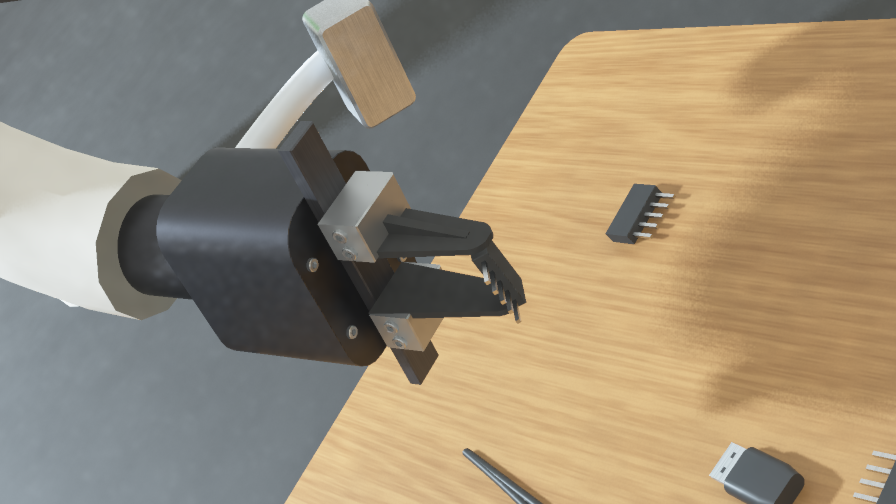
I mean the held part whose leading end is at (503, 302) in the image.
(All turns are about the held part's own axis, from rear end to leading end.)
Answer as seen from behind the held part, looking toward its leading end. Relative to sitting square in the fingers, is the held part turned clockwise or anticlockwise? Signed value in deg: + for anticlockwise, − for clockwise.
-10
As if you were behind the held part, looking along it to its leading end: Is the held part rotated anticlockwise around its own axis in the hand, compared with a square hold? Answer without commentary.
No
